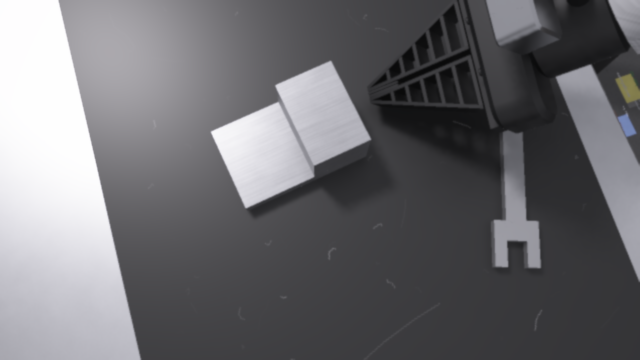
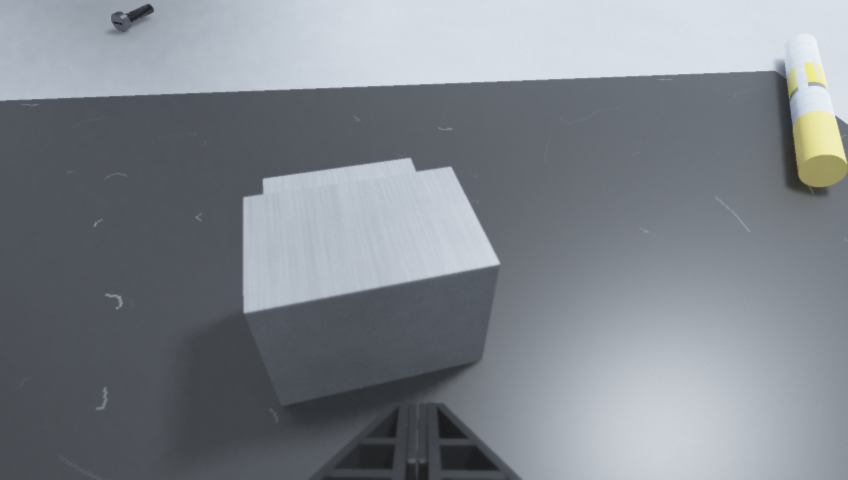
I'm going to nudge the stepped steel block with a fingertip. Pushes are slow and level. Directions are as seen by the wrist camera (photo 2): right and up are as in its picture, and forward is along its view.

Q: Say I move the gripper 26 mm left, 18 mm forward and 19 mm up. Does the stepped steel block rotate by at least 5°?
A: Yes
